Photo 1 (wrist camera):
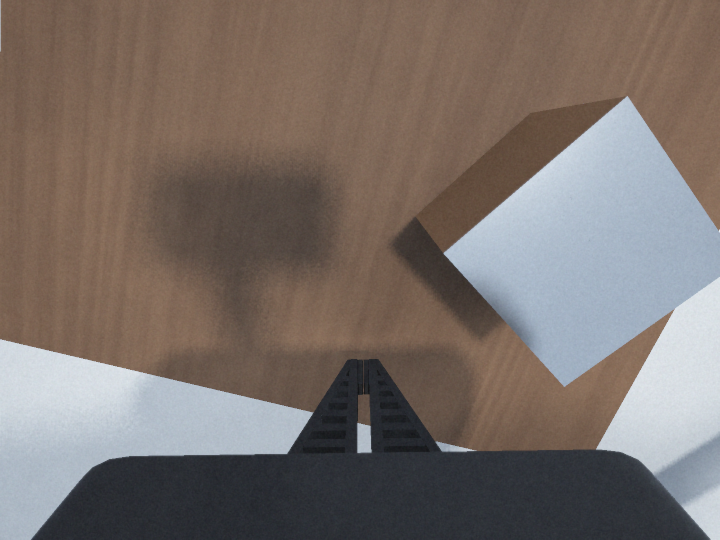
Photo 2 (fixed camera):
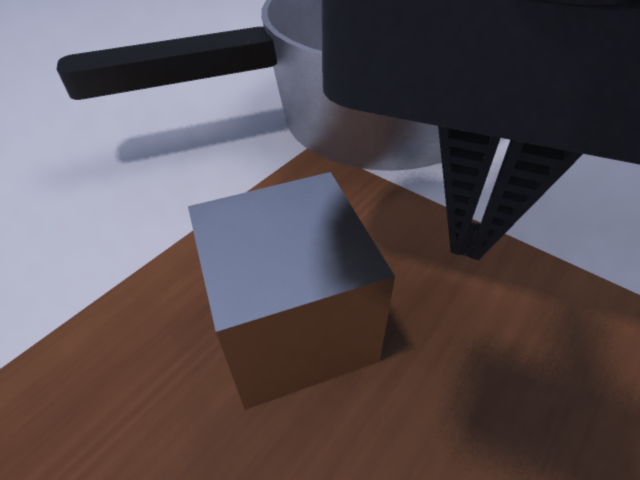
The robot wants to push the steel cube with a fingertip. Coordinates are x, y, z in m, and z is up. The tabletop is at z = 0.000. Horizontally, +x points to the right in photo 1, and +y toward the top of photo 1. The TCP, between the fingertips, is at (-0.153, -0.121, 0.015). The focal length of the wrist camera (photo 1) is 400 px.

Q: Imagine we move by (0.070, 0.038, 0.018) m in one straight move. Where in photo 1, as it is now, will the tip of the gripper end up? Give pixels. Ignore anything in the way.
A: (583, 288)

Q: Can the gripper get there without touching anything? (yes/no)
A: no
